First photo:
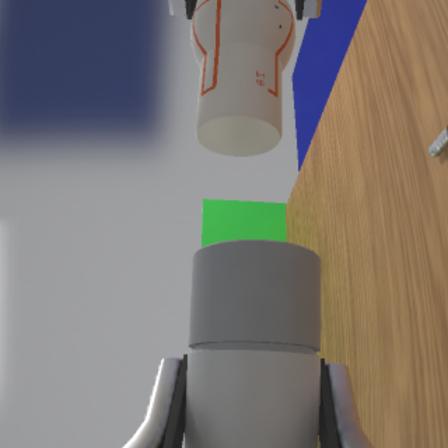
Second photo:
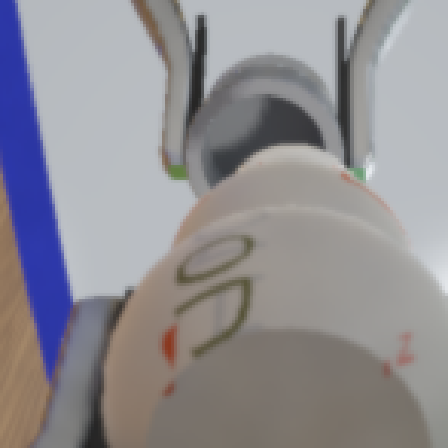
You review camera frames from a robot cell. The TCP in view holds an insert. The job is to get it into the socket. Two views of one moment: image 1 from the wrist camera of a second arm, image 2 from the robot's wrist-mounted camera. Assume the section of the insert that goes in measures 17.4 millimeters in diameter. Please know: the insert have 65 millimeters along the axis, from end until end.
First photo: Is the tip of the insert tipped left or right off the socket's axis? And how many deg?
0 degrees
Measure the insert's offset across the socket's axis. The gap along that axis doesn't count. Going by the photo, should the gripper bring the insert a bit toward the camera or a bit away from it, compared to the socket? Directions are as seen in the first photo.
A bit toward the camera, 2.4 mm.
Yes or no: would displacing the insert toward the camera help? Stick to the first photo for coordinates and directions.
Yes
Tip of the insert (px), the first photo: [238, 137]
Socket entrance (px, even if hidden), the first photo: [257, 258]
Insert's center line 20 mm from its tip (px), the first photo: [241, 61]
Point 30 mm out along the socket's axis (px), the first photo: [260, 115]
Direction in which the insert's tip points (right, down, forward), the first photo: [-0.03, 0.99, -0.13]
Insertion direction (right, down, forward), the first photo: [-0.03, 0.99, -0.13]
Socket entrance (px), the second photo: [263, 156]
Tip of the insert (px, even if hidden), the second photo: [292, 215]
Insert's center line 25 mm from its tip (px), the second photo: [291, 276]
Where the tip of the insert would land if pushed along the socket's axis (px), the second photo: [293, 172]
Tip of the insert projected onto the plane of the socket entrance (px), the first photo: [233, 261]
